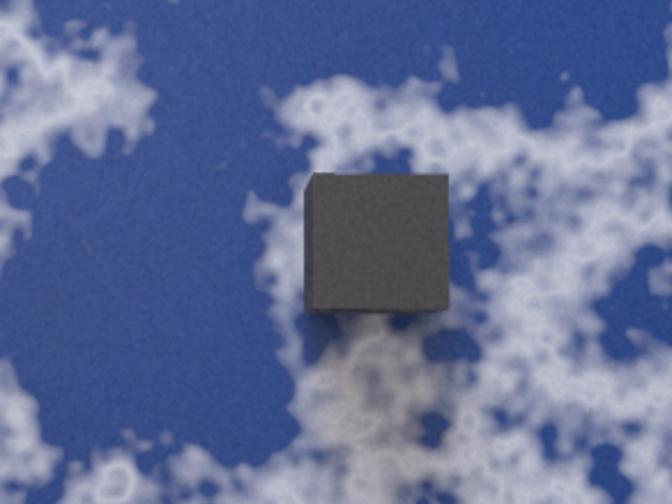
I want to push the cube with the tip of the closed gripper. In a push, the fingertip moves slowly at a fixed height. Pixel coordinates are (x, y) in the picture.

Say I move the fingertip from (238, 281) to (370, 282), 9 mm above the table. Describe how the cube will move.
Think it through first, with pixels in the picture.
In the picture, it goes mostly right.
The center of mass is at (372, 246). Projected to the push's height, it's at (369, 249).
The push's line passes below the center of mass.
Pushing right, below the center of mass, turns it counterclockwise.
Answer: It slides, and turns counterclockwise by about 55° (seen from above).
